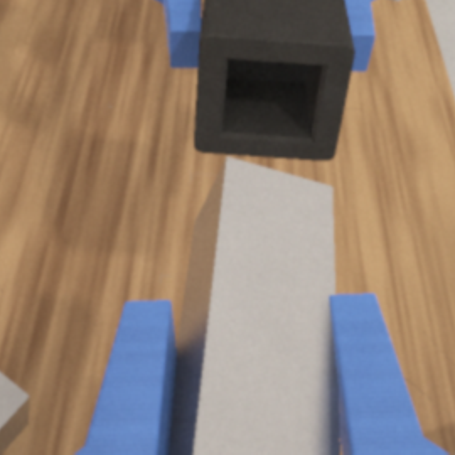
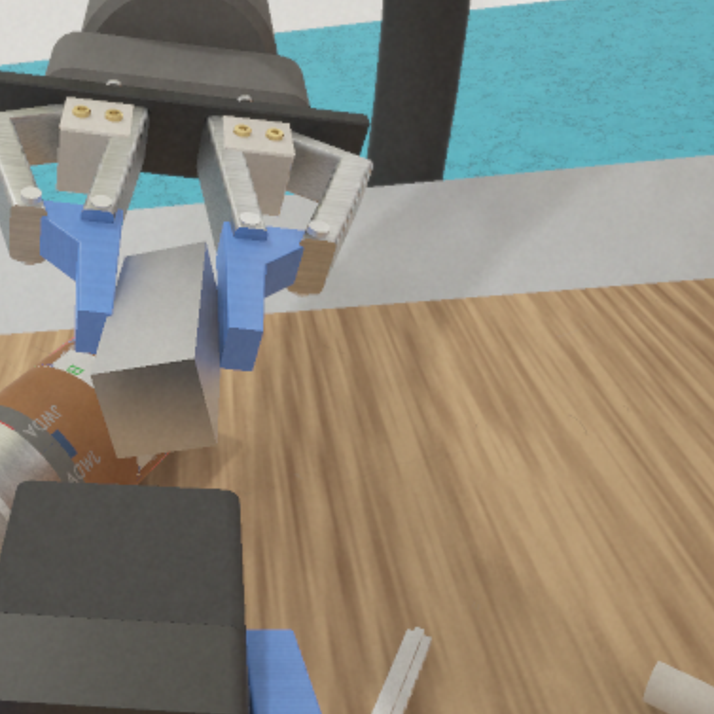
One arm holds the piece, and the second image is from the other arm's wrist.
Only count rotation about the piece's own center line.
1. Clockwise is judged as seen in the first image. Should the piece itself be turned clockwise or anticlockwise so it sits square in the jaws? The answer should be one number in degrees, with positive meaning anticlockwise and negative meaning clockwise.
+21
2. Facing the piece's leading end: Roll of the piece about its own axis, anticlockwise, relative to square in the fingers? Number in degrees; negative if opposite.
+21
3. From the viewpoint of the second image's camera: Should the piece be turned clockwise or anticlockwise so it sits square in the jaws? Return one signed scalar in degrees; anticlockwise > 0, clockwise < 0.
-21
